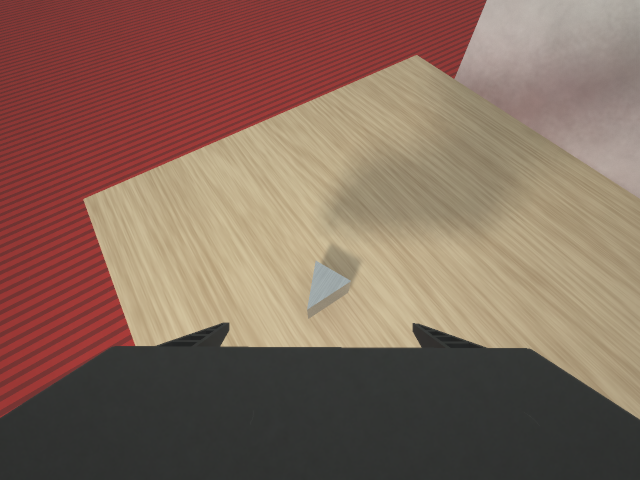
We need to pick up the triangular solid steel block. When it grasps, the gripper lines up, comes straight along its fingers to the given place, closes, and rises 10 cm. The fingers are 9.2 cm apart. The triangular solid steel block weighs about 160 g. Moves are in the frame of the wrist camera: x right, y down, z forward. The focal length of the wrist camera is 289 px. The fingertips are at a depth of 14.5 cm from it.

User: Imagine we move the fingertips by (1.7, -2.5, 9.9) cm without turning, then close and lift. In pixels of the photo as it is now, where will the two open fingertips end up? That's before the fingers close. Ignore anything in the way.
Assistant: (286, 262) and (395, 262)

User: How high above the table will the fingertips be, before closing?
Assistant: 3.2 cm

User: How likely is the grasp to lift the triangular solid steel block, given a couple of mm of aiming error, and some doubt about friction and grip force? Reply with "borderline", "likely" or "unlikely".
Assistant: unlikely

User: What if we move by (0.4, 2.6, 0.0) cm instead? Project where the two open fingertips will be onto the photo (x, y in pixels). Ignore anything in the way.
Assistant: (237, 377) and (420, 378)

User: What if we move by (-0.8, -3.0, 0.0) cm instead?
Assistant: (213, 265) and (396, 266)

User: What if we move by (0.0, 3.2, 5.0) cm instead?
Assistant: (252, 350) and (388, 351)

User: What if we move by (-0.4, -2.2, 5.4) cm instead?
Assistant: (247, 271) and (381, 272)
